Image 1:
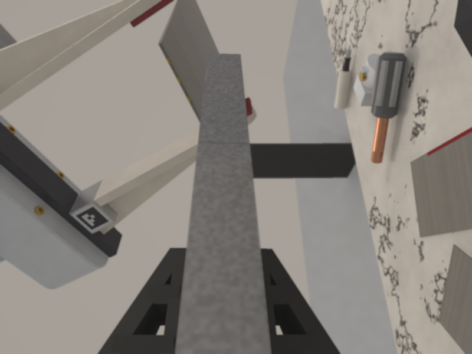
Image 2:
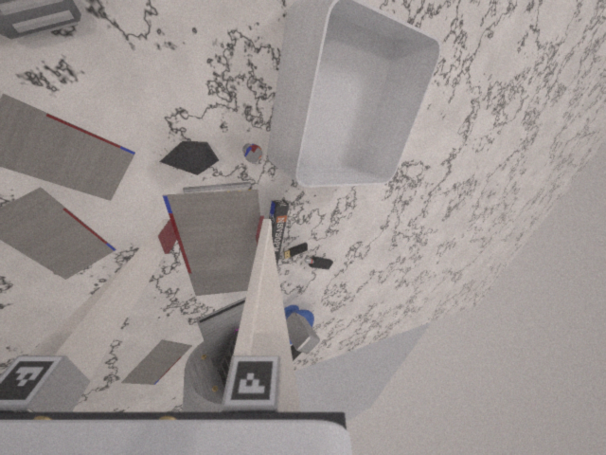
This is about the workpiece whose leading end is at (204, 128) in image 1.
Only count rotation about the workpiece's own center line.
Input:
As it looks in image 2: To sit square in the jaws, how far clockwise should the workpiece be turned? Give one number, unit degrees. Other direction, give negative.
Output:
8

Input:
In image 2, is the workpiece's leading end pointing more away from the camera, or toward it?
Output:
away

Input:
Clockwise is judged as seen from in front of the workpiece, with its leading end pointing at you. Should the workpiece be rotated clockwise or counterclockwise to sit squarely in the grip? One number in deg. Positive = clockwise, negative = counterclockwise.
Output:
-8

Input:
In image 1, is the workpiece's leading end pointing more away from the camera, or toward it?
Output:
toward
